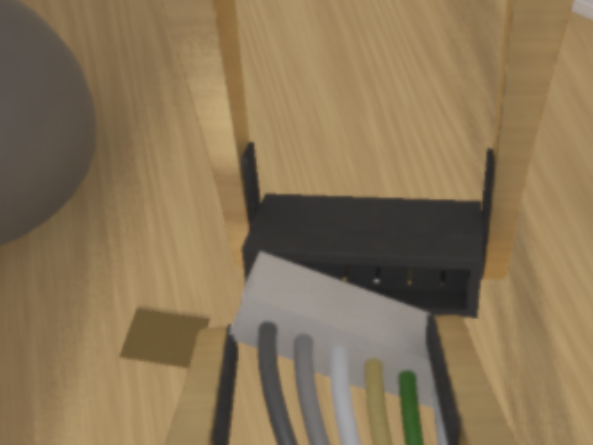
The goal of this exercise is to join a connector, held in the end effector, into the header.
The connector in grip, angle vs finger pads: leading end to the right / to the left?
Right
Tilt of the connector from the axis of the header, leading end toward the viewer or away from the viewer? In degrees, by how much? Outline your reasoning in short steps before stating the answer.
Leading end at [357, 307]
10 mm back along its center line: [356, 343]
If it were straight, that would be at [350, 343]
The difference has a component of 0.8 px toward the viewer
At about 4.77 px/mm, that's 0.8 / 4.77 = 0.2 mm
Its rear end leans asin(0.2 / 10) = 1° that way, so its leading end points away from the viewer
So: 1° away
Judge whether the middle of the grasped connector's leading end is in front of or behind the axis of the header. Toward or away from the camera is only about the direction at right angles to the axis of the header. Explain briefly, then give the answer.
Leading end at [357, 307], header at [359, 284]
Gap along the axis ≈ 8.3 mm
Pushed straight in, it lands at [361, 281]
Its miss has a component of 3.3 px toward the viewer
Scale that way ≈ 4.52 px/mm
Offset = 3.3 / 4.52 = 0.7 mm
So: In front
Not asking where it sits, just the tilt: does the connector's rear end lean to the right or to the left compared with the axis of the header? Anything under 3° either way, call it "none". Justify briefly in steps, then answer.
Leading end at [357, 307]
10 mm back along its center line: [356, 343]
If it were straight, that would be at [350, 343]
The difference has a component of 5.8 px to the right
At about 6.1 px/mm, that's 5.8 / 6.1 = 1.0 mm
Its rear end leans asin(1.0 / 10) = 6° that way, so its leading end points to the left
So: Right
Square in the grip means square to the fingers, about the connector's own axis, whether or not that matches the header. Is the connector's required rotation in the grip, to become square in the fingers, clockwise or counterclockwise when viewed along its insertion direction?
Counterclockwise
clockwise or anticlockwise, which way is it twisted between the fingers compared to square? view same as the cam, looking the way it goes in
clockwise
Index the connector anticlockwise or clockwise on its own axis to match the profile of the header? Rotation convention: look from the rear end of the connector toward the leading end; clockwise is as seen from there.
Anticlockwise
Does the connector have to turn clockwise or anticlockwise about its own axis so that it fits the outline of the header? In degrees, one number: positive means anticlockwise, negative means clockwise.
24
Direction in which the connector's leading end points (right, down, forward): [0.04, -0.56, 0.83]
